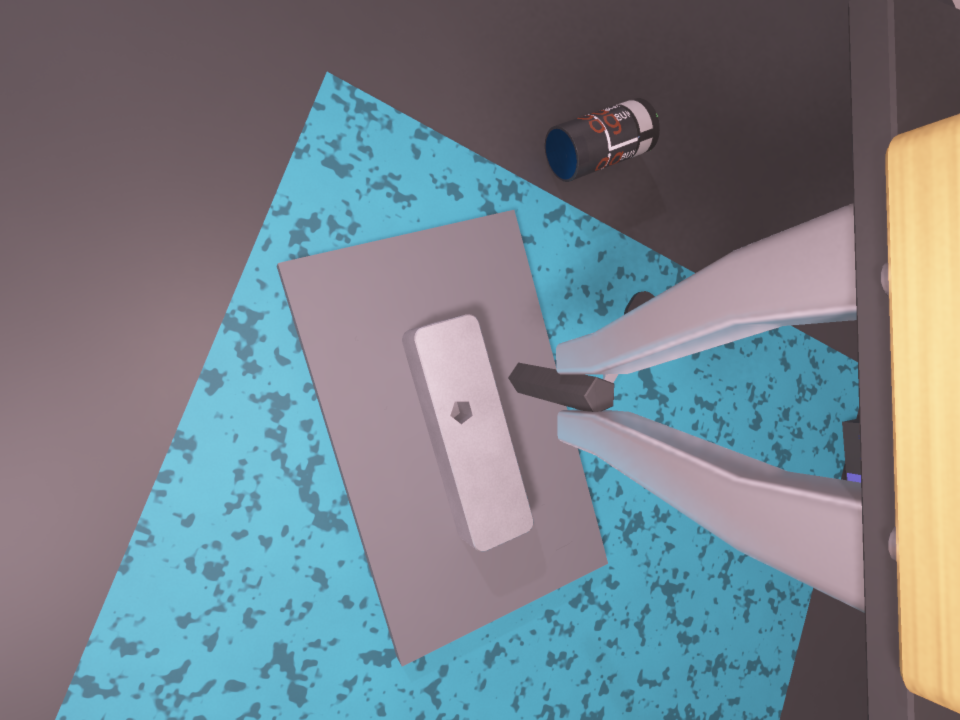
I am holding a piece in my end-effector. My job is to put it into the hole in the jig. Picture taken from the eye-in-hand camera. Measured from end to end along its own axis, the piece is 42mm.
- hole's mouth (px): [461, 411]
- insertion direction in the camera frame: [-0.38, 0.01, 0.93]
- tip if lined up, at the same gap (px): [533, 425]
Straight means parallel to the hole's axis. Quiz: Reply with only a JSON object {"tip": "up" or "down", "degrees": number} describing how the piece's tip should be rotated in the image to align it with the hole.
{"tip": "down", "degrees": 5}
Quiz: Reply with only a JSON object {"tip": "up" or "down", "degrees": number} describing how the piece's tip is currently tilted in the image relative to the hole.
{"tip": "up", "degrees": 5}
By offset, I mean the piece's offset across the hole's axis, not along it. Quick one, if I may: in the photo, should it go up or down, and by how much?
Down, 15 mm
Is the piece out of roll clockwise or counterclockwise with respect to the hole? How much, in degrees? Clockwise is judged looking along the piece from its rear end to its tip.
clockwise, 16°
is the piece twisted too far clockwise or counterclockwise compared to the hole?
clockwise
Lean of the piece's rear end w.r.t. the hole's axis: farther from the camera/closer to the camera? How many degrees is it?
farther, 3°
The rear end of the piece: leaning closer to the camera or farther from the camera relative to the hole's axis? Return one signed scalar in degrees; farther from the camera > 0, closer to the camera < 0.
3
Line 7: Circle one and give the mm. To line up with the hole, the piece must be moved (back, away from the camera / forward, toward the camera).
Back, away from the camera, 6 mm
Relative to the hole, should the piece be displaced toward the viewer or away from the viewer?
Away from the viewer
